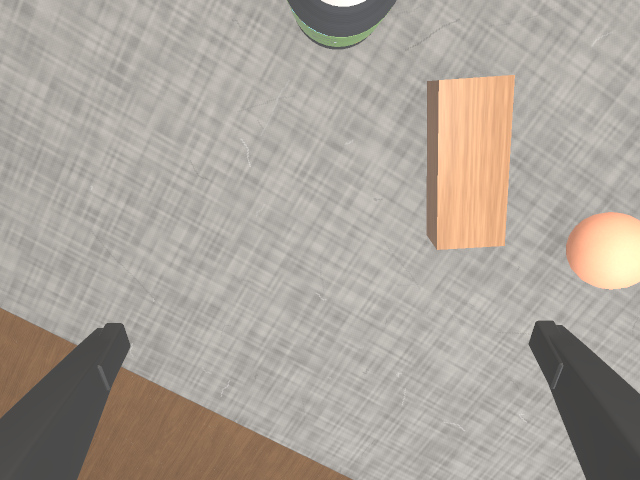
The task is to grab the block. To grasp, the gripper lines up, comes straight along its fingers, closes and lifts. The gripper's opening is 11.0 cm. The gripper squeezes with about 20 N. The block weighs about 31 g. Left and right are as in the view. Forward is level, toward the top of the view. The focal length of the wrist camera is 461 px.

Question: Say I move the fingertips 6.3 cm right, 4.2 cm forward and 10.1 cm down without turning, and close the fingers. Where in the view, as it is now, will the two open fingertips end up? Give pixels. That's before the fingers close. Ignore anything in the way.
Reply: [344, 140] and [589, 137]

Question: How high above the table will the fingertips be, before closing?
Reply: 1.0 cm

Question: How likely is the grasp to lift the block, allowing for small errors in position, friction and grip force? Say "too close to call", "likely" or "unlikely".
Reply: likely

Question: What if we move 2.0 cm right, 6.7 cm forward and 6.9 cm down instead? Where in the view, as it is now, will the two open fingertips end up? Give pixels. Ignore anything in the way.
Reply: [234, 80] and [532, 75]

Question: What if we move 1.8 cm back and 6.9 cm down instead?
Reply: [198, 290] and [456, 288]

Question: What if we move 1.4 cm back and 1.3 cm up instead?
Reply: [113, 409] and [545, 408]

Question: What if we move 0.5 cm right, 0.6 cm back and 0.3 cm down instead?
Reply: [151, 348] and [539, 346]

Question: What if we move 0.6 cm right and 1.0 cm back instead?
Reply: [152, 367] and [546, 365]

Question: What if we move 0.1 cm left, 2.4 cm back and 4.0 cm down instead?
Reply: [177, 336] and [474, 335]

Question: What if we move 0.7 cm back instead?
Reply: [131, 357] and [527, 355]
